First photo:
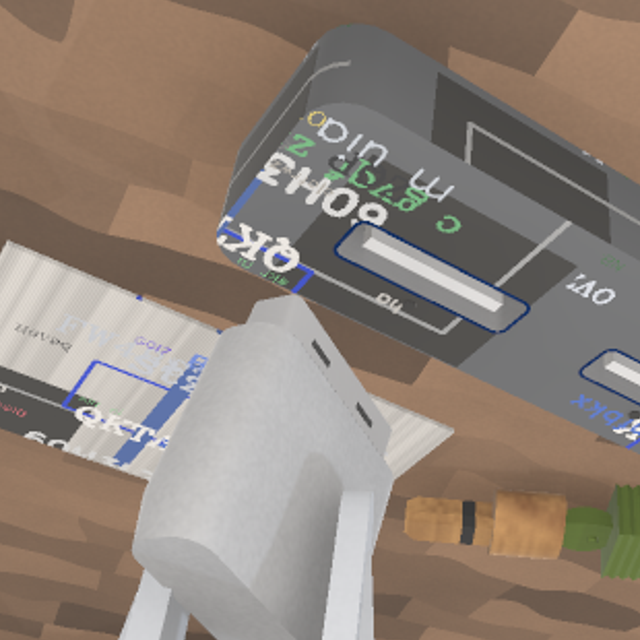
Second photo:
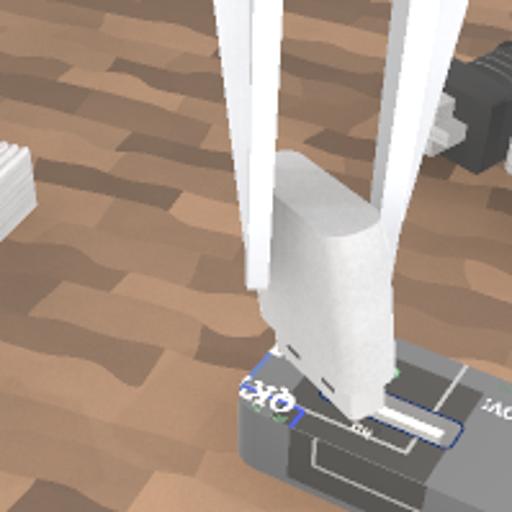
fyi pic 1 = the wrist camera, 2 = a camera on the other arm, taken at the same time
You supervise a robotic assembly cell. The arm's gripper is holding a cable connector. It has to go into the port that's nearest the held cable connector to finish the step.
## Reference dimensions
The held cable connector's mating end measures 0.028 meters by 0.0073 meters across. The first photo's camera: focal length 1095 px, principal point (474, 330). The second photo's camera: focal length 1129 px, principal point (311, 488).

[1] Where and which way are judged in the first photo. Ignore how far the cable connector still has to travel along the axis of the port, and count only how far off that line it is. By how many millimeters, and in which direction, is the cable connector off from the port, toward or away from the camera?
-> 6 mm away from the camera
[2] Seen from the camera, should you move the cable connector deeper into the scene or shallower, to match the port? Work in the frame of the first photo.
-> Shallower
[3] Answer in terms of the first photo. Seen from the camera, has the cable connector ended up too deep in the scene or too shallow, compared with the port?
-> Too deep
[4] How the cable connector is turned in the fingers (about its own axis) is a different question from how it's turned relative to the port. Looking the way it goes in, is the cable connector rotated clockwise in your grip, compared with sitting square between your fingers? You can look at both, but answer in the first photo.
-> No
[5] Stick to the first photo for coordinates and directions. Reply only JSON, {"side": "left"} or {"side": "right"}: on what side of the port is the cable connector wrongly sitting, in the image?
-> {"side": "left"}
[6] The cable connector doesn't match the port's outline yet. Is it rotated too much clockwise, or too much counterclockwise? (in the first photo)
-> It's rotated too much clockwise.
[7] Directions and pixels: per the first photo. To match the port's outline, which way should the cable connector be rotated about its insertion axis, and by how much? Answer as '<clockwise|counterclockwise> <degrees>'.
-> counterclockwise 30
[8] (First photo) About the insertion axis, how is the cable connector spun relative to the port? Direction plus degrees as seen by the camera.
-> CW 30°
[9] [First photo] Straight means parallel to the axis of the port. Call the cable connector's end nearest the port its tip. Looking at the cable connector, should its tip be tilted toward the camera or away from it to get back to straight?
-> toward
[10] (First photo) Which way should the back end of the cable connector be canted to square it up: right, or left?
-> It should be canted right.
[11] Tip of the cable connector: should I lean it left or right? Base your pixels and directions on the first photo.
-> Left.
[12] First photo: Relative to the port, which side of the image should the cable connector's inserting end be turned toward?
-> Left
